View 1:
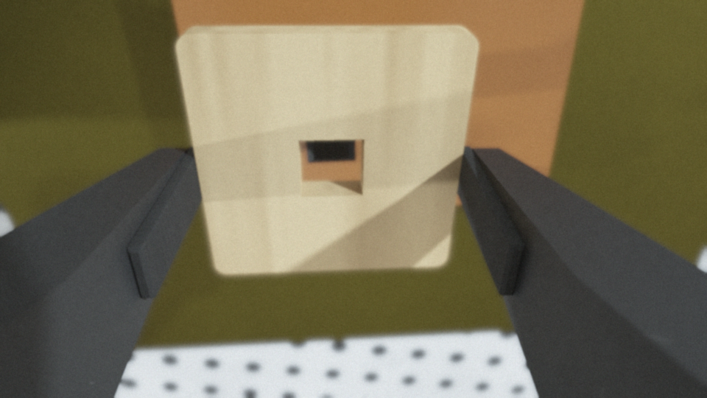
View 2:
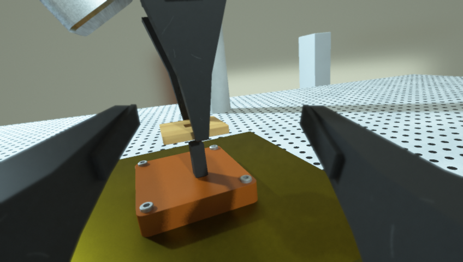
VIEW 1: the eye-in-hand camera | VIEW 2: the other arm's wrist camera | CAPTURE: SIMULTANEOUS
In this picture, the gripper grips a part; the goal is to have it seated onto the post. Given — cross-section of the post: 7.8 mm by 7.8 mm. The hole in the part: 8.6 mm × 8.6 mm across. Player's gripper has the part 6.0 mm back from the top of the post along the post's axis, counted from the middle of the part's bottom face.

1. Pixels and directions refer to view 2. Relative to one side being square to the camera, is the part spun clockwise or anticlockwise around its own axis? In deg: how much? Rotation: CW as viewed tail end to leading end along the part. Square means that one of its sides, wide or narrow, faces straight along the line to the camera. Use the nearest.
7.9 deg anticlockwise
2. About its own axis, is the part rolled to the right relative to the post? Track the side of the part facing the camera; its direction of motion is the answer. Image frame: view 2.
No
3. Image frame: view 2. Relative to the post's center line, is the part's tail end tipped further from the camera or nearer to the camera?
Further
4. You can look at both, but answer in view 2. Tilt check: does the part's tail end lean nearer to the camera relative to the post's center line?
No
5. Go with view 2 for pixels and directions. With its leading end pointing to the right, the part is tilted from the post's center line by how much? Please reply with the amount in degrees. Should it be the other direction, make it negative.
-0.5
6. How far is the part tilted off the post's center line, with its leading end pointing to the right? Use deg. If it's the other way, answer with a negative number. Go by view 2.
-0.5
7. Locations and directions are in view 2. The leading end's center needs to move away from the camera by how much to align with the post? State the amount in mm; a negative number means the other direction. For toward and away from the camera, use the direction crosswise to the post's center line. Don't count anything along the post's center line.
0.1
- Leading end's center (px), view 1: (330,154)
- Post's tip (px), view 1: (330,142)
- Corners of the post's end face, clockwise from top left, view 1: (311,127), (347,125), (349,158), (313,159)
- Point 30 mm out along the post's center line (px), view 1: (331,267)
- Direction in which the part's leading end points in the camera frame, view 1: [-0.07, -0.53, 0.85]
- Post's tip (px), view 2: (195,141)
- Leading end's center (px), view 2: (192,131)
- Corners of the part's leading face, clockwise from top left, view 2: (160,130), (213,121), (230,133), (163,145)
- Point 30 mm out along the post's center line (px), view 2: (188,91)
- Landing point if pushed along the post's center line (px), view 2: (194,141)
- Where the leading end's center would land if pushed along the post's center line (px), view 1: (330,137)
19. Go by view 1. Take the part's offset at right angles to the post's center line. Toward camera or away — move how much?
1.0 mm away from the camera.
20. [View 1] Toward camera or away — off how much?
1.0 mm toward the camera.
